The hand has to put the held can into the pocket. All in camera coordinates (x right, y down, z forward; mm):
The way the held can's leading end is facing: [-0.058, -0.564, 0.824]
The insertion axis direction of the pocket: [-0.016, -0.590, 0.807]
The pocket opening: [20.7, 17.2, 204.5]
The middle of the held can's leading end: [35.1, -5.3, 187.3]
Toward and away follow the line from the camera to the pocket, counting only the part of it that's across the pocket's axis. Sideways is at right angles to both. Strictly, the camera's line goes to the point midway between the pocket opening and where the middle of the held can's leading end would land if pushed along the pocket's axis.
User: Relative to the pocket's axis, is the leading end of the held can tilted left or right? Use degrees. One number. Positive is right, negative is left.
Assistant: -2.8

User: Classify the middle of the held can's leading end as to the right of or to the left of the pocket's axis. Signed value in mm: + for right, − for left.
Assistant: 20.9

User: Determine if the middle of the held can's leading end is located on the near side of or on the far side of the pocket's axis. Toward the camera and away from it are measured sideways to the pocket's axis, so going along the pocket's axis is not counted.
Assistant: Near side

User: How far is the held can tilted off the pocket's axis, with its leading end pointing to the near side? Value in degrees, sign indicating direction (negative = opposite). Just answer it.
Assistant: -1.1
